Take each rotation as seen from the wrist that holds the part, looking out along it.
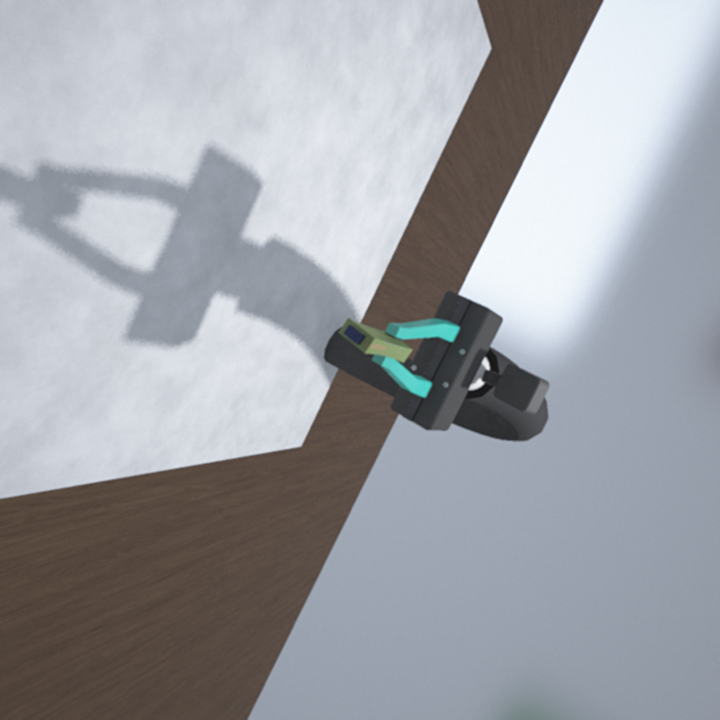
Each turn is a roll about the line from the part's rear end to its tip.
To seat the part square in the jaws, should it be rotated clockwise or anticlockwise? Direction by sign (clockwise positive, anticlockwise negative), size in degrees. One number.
9
